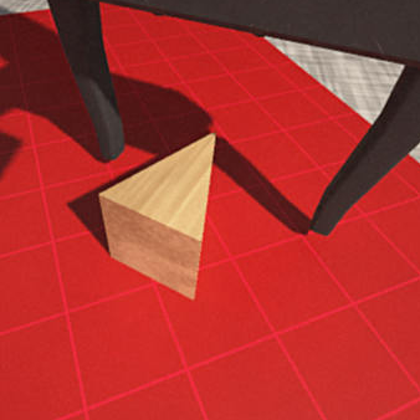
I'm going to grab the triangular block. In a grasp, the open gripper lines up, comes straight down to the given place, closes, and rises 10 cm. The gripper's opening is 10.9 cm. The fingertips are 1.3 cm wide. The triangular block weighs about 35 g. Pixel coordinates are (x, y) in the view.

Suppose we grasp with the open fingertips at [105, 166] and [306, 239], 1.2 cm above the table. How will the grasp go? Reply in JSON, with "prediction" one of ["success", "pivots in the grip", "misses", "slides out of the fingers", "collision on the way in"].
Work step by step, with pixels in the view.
Way in: clear.
The fingers overlap it by 3.1 cm from their tips.
Width at the pads: 1.5 cm
Once gripped, the pads press on it about 20° from head-on.
Weight: about 35 g
Center of mass: [172, 218], 2.3 cm horizontally from the middle of where it's gripped
The pads can hold that.
Answer: {"prediction": "success"}
